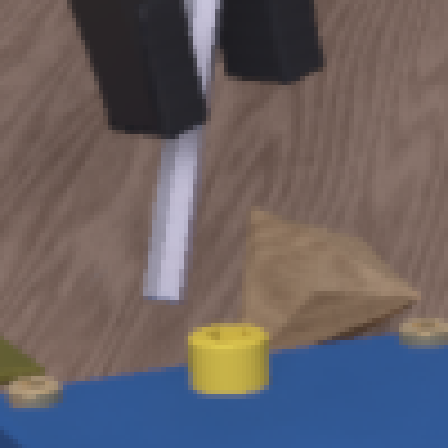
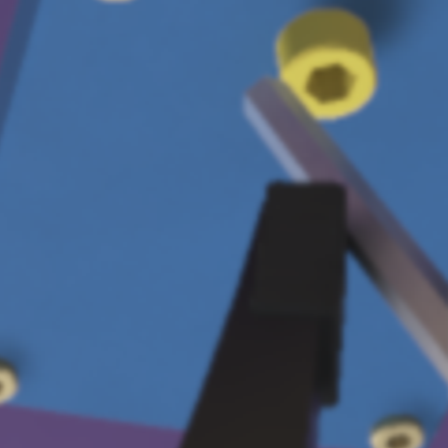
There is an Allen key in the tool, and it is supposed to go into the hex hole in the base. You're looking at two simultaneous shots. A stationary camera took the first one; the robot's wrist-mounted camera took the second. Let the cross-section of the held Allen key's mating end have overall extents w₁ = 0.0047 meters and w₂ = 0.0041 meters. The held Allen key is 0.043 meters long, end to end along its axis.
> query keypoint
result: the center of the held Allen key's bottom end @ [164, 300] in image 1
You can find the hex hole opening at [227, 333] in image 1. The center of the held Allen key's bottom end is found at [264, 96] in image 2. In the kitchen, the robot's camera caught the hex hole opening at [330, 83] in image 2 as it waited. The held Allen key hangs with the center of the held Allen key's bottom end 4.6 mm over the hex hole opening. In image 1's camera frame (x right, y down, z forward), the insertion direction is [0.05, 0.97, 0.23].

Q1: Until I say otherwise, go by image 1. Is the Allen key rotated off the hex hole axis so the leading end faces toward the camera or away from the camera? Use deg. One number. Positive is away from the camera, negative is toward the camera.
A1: -15.9

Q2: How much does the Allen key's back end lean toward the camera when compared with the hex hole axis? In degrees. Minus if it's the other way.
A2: -15.9
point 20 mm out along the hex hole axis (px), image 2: [359, 234]
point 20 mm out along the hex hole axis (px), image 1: [220, 156]
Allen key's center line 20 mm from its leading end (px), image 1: [187, 118]

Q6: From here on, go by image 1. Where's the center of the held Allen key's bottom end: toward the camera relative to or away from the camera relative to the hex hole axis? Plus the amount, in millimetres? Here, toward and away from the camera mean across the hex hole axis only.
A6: toward, 1.8 mm

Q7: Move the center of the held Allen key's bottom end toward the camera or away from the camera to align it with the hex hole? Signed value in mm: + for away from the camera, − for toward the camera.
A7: 1.8
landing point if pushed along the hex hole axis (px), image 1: [166, 341]
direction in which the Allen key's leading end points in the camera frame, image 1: [-0.13, 0.99, -0.04]
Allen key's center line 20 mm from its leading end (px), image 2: [361, 221]

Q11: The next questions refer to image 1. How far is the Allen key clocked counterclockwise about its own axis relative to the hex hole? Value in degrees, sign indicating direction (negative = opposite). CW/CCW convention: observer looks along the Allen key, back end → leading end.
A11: 18.7

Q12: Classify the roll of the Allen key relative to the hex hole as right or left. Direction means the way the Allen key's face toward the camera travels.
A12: right

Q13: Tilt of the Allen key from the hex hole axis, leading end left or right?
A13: left
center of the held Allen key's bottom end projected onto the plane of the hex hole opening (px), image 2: [260, 64]

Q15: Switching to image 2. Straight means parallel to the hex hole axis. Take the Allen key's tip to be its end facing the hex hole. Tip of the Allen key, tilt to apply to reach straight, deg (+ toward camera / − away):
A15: 3.8°

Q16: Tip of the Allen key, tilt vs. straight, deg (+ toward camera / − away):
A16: -3.8°
